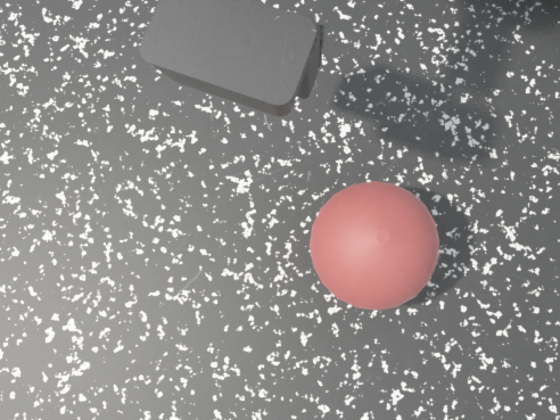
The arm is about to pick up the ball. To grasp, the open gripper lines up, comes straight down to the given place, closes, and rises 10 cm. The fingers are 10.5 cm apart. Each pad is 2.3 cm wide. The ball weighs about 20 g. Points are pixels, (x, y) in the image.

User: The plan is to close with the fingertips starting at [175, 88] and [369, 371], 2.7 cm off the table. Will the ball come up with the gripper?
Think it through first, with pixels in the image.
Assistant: Way in: clear.
The fingers overlap it by 0.9 cm from their tips.
They only catch its edge, so the first finger pushes it aside.
Answer: No.
